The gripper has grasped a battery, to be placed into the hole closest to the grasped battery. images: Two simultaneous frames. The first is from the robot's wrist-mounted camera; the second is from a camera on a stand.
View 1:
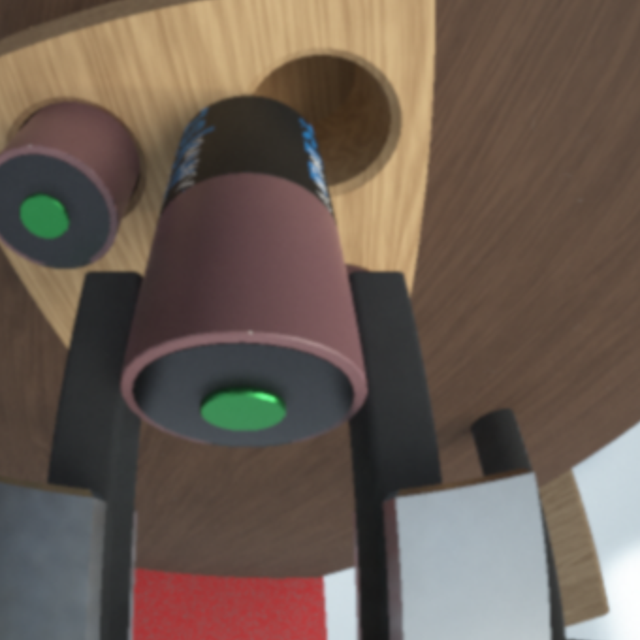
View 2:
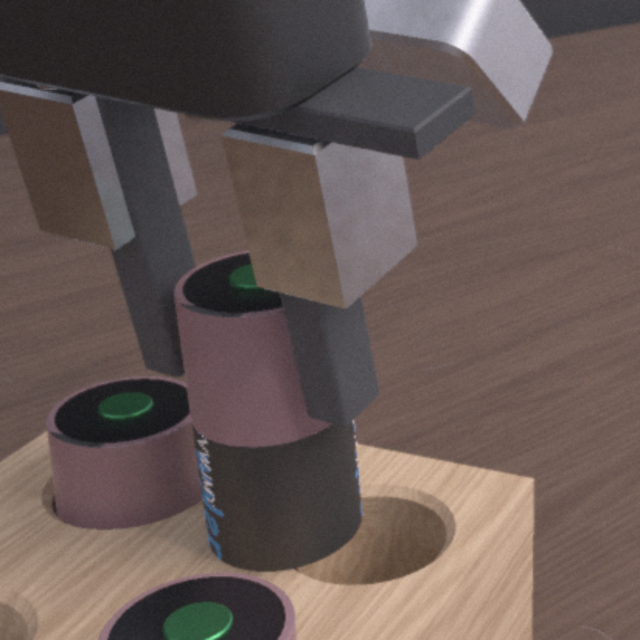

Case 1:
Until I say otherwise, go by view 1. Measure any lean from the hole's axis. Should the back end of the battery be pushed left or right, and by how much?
Right, 1.7°
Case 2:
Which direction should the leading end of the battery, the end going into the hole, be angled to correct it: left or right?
left
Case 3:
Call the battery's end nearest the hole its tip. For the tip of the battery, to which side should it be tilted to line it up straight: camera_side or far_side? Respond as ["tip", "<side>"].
["tip", "far_side"]
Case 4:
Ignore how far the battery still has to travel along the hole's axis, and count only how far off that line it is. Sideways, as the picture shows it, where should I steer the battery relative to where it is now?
Further right
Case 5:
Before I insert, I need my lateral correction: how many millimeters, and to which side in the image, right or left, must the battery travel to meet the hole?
18 mm, right
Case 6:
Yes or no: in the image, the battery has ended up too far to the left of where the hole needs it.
Yes
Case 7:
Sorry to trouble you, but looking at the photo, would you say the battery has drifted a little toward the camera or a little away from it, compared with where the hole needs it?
away
